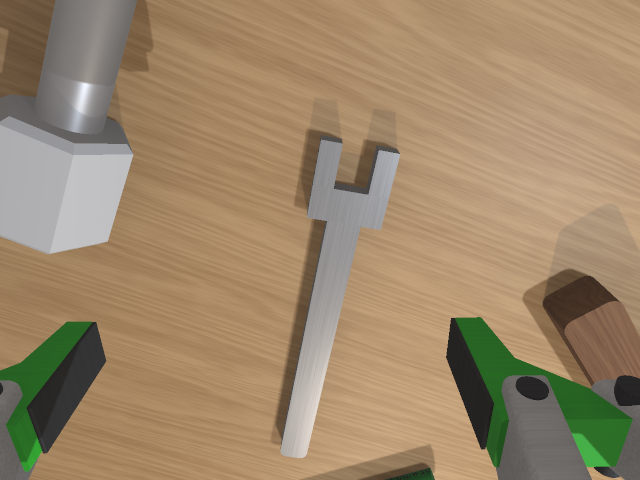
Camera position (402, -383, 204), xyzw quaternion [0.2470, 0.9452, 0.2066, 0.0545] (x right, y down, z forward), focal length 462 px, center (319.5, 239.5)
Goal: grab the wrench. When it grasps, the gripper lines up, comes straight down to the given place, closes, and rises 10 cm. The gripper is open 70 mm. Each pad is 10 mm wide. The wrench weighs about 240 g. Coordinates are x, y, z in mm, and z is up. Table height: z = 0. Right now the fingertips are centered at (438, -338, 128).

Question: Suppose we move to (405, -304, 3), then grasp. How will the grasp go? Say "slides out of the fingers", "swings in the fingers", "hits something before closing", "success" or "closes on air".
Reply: hits something before closing

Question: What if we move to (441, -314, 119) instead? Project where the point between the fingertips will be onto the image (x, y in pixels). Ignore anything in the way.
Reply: (317, 391)

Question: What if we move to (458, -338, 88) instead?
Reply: (227, 283)

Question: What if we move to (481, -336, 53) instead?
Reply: (195, 265)

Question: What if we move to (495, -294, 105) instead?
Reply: (197, 471)

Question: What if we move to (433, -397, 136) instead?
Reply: (75, 57)

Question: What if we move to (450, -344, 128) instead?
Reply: (208, 341)

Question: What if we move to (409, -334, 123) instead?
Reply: (409, 281)

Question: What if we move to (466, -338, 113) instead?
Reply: (182, 347)
